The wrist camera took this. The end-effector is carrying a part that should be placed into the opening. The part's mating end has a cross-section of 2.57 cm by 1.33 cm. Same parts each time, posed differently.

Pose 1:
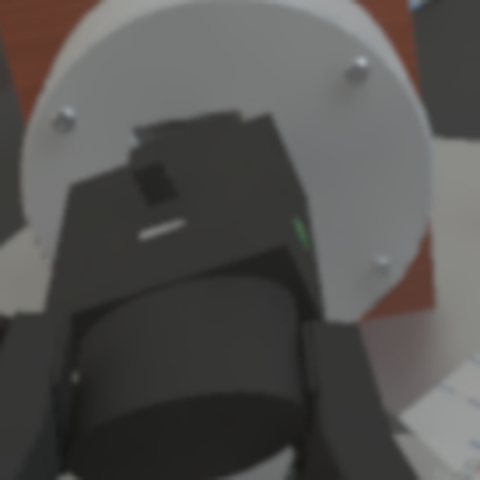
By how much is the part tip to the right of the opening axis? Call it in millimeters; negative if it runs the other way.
-0.5
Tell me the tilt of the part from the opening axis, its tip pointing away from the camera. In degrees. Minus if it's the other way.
-6
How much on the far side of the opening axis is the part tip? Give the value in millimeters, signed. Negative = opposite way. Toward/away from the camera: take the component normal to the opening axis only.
-2.3
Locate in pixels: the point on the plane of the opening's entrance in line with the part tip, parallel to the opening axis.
[190, 138]
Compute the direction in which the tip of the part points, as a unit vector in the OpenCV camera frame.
[0.04, -0.51, 0.86]
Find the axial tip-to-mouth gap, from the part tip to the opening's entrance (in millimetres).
7.3 mm

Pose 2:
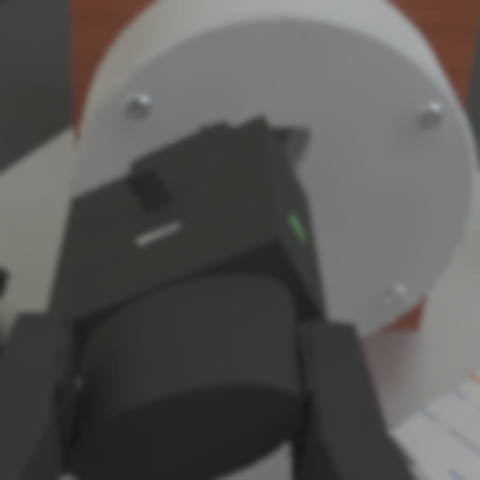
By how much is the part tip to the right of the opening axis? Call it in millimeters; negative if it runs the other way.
-15.4
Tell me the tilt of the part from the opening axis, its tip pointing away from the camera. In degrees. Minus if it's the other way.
0
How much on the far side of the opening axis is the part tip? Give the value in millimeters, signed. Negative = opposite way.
-3.6
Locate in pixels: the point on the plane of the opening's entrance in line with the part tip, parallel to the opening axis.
[190, 144]
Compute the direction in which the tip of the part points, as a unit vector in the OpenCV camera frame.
[0.04, -0.48, 0.88]
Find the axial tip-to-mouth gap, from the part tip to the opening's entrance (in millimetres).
8.0 mm

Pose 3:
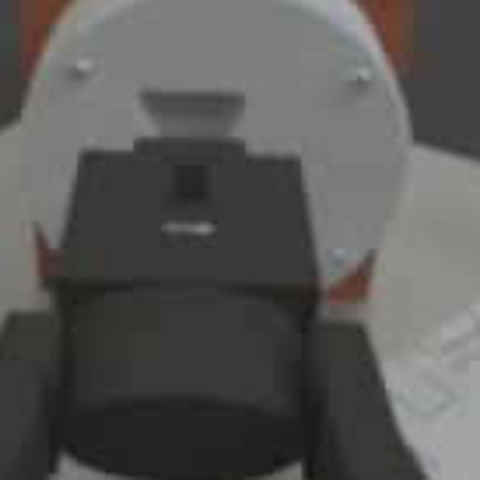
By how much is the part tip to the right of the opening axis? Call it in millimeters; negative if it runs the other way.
0.0
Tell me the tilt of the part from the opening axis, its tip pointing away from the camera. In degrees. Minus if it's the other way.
0
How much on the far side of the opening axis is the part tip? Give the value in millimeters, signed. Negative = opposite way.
0.0
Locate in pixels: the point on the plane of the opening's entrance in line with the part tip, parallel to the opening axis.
[190, 119]
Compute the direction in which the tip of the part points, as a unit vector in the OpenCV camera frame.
[0.04, -0.48, 0.88]
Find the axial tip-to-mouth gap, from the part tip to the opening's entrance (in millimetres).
21.0 mm
